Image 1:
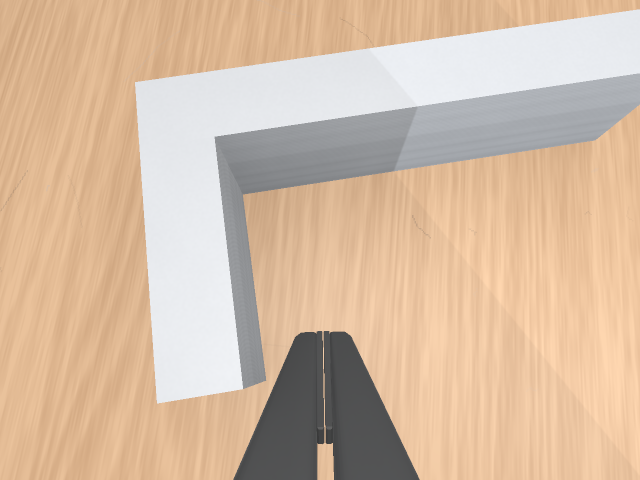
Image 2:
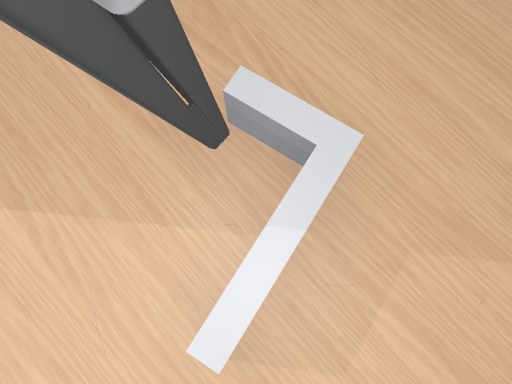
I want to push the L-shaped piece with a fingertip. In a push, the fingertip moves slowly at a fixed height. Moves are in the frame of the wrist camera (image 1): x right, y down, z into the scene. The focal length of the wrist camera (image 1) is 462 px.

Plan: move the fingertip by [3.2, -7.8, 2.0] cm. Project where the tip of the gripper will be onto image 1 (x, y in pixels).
[438, 35]

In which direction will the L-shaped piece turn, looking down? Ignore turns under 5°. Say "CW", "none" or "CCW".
CCW

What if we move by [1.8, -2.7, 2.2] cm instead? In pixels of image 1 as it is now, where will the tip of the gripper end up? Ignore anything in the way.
[388, 222]

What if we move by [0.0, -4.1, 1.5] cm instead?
[322, 170]

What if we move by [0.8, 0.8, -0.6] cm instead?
[358, 382]

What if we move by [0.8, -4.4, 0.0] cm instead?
[357, 145]
